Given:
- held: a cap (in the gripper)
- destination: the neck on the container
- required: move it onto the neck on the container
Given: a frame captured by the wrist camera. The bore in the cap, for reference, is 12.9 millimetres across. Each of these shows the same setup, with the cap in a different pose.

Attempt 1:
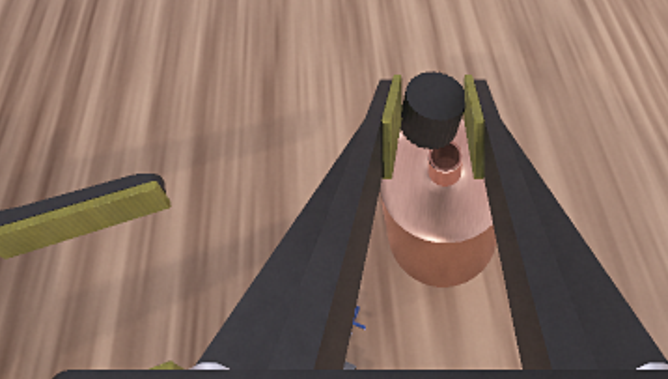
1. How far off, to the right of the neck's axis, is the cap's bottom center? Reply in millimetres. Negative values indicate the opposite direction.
-5
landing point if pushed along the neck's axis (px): (428, 163)
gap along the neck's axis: 25 mm

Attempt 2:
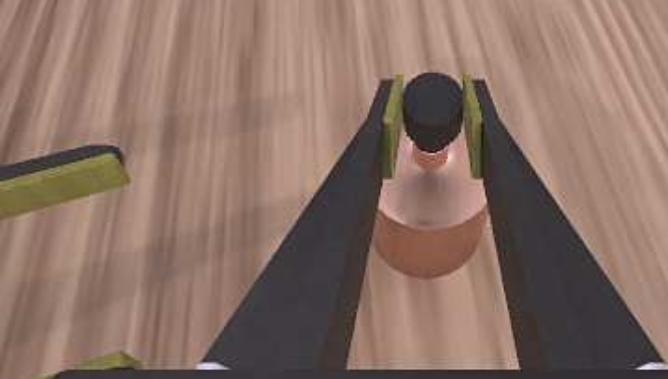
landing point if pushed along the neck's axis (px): (431, 138)
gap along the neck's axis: 10 mm

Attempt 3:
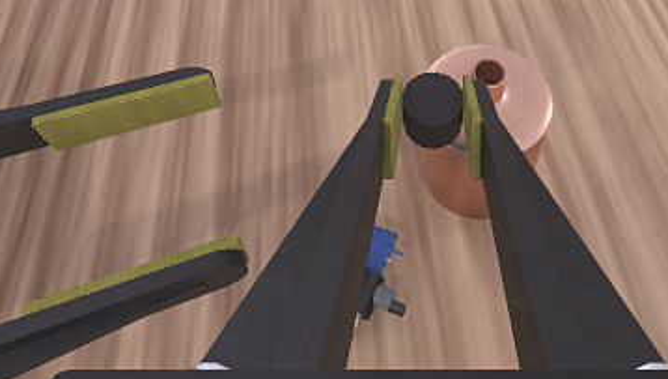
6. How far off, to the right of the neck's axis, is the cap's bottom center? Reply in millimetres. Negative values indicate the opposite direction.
-15
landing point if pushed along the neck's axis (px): (432, 132)
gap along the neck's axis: 6 mm

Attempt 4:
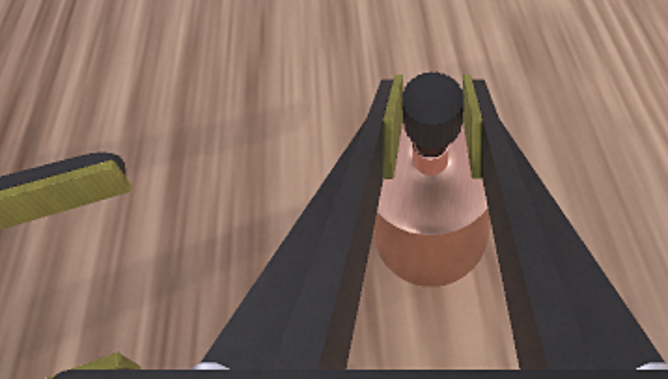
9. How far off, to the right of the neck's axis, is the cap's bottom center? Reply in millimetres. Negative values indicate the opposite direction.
1
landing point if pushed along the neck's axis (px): (432, 143)
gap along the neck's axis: 12 mm

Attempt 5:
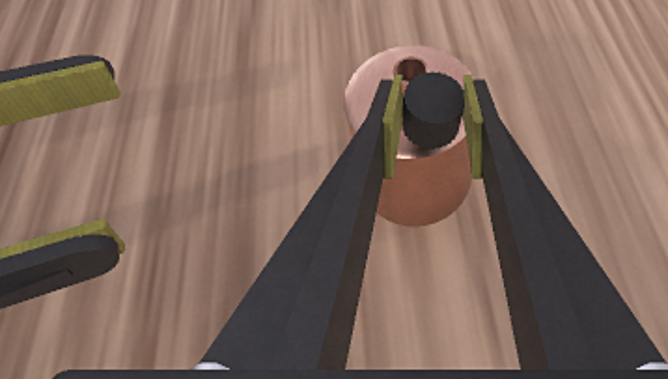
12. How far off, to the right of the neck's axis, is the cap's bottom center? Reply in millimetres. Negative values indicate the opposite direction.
5
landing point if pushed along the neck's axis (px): (430, 127)
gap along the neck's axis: 2 mm

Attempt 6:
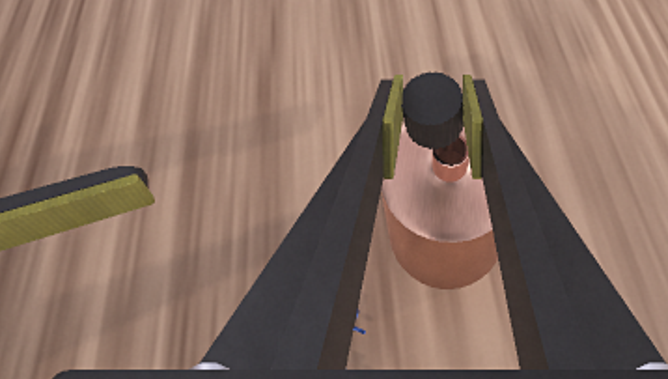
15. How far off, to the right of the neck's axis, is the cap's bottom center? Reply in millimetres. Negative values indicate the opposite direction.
-5
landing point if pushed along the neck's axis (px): (434, 142)
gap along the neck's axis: 12 mm
